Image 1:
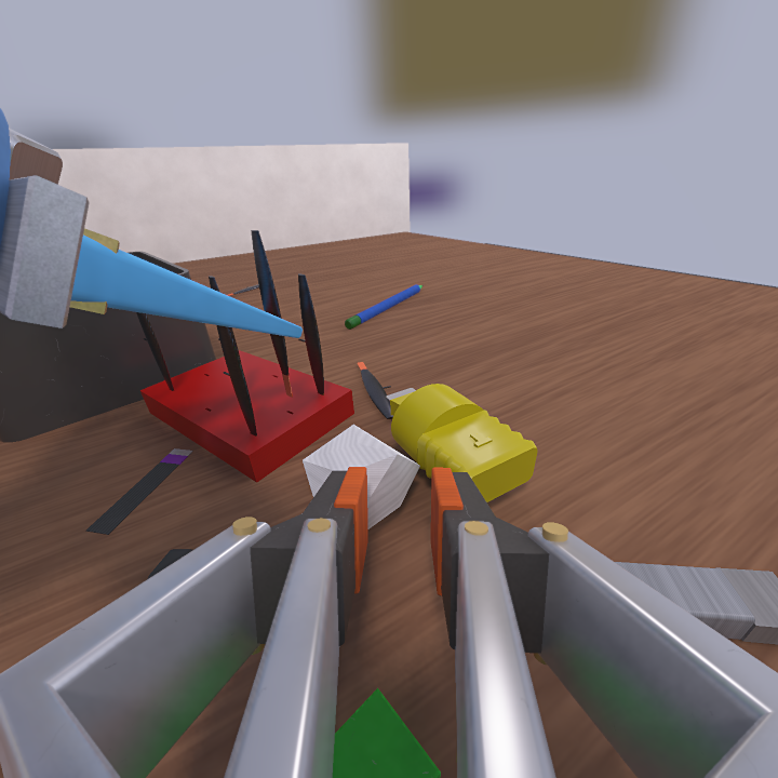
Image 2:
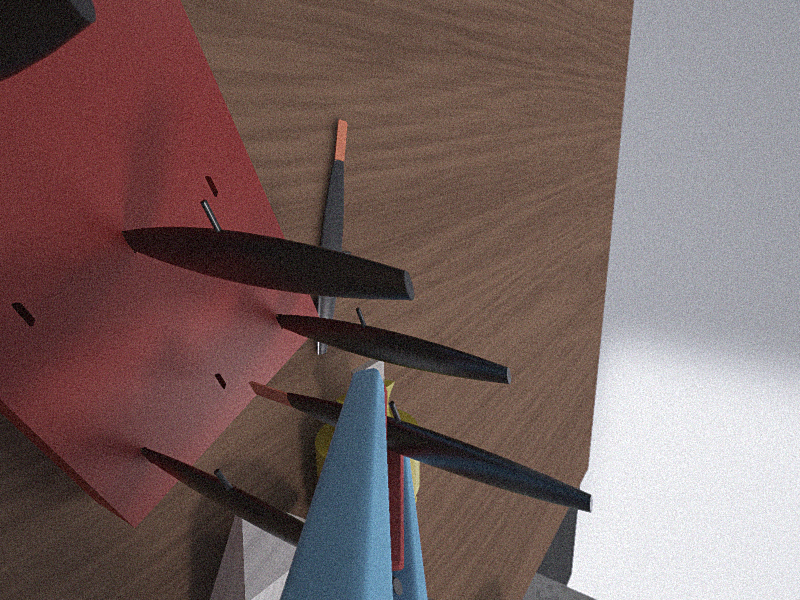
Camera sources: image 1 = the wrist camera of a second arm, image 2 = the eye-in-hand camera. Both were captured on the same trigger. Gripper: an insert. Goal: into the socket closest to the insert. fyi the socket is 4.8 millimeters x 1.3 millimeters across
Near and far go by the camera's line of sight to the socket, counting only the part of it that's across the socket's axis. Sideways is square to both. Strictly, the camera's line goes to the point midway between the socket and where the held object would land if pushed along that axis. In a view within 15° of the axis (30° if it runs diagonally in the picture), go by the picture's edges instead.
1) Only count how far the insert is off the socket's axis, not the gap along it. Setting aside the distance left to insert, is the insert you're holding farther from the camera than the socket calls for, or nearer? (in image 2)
Farther

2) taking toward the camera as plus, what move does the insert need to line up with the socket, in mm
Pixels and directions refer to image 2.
+1.3 mm

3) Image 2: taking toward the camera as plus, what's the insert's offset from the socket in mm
-1.3 mm

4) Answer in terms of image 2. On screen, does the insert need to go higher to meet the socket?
No
